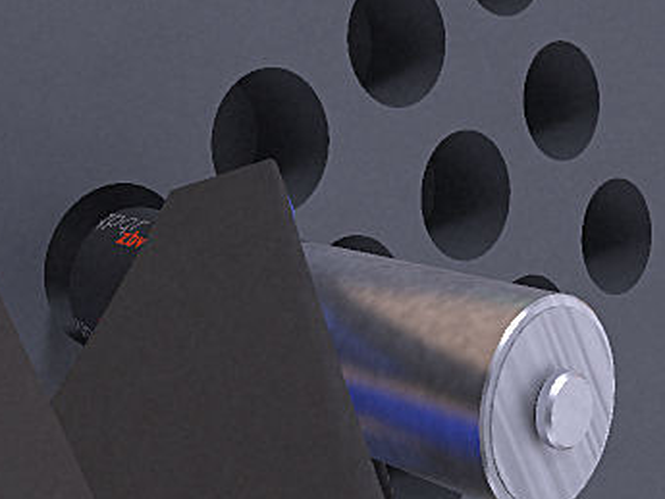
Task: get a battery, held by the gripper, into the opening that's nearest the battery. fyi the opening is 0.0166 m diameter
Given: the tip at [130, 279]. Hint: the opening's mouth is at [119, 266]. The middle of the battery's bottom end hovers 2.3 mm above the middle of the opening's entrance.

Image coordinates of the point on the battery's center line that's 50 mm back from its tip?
[555, 406]

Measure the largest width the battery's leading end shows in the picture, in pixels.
150 px

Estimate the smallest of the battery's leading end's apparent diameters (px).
119 px

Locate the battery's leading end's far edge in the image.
[186, 292]

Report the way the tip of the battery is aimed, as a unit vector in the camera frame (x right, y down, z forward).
[-0.64, 0.01, 0.77]

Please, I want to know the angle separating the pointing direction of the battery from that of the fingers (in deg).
43°

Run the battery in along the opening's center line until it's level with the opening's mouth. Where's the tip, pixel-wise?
[118, 276]

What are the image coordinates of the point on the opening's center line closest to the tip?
[131, 269]

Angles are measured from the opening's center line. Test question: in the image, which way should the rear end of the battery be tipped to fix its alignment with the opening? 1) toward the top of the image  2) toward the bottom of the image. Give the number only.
1

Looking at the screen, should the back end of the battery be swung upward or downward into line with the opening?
upward

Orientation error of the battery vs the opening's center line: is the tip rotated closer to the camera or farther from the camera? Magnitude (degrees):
closer, 3°

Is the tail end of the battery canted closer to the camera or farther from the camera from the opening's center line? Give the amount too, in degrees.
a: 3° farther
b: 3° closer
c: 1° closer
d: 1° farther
a

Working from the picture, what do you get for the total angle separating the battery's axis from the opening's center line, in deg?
3°
